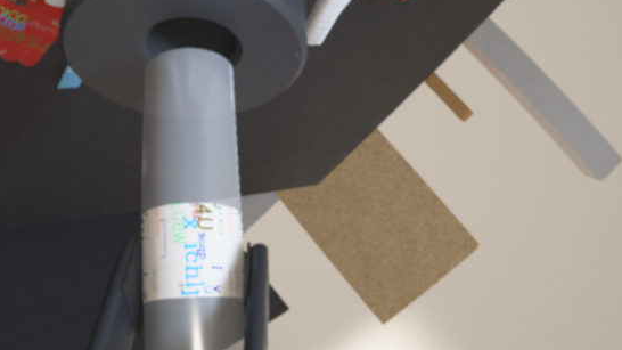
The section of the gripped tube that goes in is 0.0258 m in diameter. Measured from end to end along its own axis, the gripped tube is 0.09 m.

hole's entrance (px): [190, 50]
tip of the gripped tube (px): [188, 70]
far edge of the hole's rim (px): [188, 75]
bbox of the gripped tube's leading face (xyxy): [149, 48, 228, 89]
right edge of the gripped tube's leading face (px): [227, 70]
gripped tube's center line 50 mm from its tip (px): [192, 238]
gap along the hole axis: 7 mm
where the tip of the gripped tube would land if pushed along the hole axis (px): [190, 50]
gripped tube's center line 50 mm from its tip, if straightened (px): [178, 235]
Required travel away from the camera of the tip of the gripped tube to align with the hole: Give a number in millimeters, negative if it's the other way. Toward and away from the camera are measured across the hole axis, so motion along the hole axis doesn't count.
0
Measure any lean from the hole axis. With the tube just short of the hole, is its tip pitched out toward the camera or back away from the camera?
Out toward the camera
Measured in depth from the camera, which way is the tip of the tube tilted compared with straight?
Toward the camera
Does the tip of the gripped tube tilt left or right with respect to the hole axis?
left
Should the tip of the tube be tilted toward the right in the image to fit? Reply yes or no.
yes
